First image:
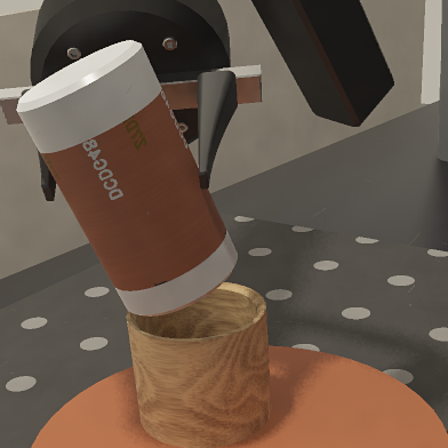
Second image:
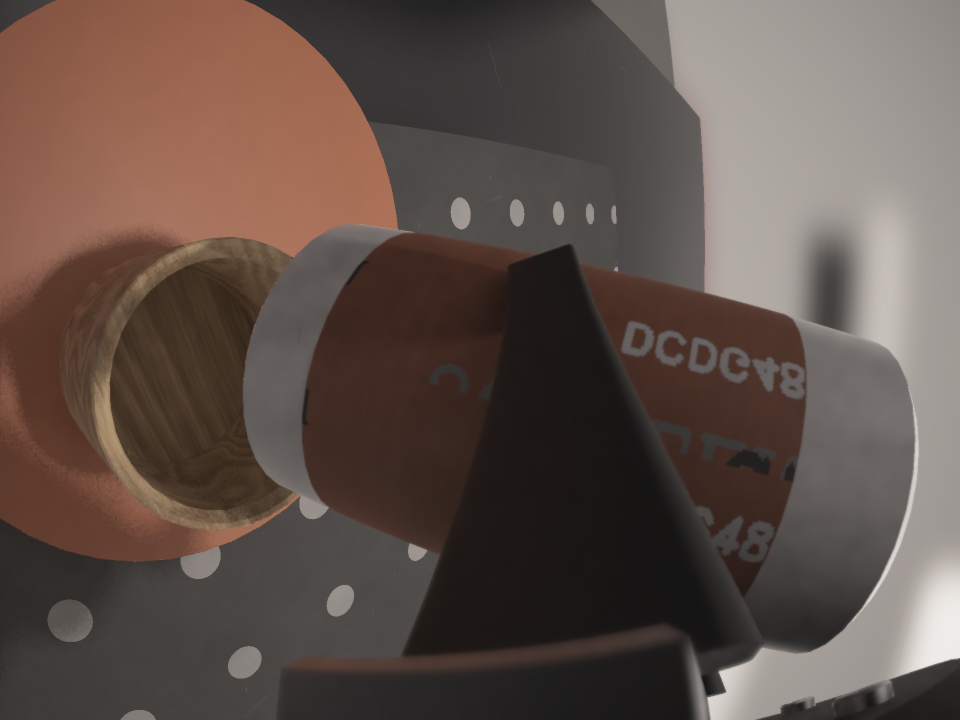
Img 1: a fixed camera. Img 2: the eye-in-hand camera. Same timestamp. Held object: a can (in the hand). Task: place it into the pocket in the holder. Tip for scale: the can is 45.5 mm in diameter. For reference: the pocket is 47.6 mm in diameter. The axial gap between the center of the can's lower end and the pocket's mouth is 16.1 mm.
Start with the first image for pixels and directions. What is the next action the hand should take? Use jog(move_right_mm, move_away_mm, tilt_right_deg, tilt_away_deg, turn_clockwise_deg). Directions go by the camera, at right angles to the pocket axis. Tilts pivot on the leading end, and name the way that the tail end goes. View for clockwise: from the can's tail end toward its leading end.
jog(4.0, 11.3, 19, 2, 0)
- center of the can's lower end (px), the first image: [182, 282]
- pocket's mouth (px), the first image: [195, 308]
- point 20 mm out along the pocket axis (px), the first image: [191, 260]
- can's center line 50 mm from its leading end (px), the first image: [121, 161]
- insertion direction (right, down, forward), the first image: [0.10, 0.88, 0.47]
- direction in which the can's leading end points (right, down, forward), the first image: [0.42, 0.78, 0.47]
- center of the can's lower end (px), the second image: [331, 358]
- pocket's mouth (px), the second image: [236, 389]
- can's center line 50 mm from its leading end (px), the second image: [632, 445]
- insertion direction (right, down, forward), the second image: [-0.81, -0.10, 0.58]
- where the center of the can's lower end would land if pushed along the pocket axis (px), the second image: [281, 349]
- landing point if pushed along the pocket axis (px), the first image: [186, 322]
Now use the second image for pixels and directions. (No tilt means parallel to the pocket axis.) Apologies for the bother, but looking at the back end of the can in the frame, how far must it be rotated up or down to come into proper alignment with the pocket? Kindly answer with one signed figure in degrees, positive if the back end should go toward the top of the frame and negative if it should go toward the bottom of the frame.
+5°
